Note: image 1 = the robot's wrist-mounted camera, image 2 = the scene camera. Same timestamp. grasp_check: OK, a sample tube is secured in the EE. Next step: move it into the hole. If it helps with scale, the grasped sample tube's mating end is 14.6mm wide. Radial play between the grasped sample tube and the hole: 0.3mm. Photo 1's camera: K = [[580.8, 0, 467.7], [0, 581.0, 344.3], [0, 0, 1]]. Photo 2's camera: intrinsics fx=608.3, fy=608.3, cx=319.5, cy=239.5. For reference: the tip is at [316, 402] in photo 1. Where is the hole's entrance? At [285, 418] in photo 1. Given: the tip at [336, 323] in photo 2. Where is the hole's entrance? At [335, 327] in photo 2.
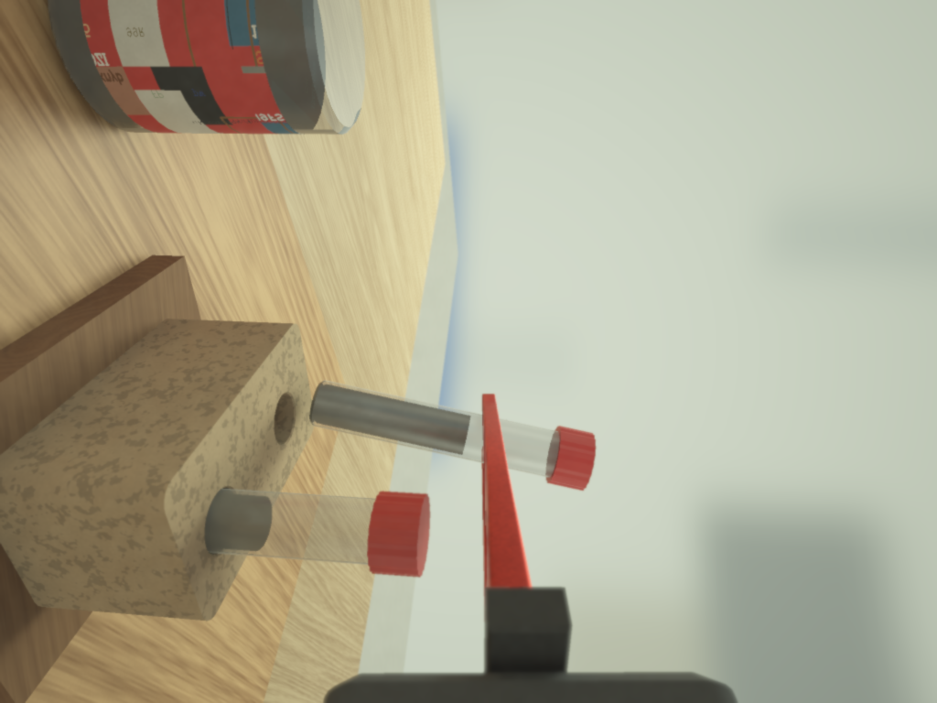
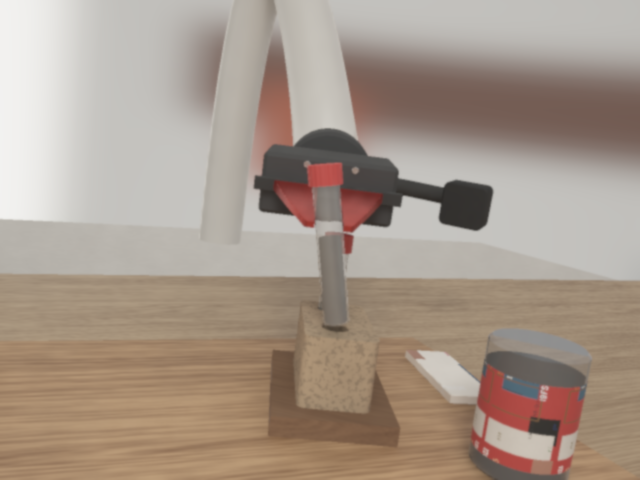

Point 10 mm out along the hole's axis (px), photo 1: [318, 420]
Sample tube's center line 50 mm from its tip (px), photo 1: [473, 436]
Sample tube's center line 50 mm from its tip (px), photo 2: [329, 232]
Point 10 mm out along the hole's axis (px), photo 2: [337, 310]
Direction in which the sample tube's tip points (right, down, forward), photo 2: [0.08, 0.99, 0.15]
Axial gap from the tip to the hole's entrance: 6 mm
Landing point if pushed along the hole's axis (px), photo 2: [334, 333]
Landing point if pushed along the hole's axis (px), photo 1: [298, 401]
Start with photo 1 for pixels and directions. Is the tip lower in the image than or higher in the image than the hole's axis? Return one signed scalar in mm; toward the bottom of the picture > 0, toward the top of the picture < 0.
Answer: -5
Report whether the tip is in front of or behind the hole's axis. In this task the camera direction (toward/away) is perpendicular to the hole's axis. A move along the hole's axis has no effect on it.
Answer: Behind
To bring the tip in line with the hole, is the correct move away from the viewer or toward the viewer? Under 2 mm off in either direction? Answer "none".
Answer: Toward
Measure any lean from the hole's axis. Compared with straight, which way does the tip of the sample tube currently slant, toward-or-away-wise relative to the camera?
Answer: Toward the camera
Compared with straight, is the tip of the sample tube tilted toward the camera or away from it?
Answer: The tip is tilted 7° toward the camera.
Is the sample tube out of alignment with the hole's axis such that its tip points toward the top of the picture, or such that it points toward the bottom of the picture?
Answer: Up
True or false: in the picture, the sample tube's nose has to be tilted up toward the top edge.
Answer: False
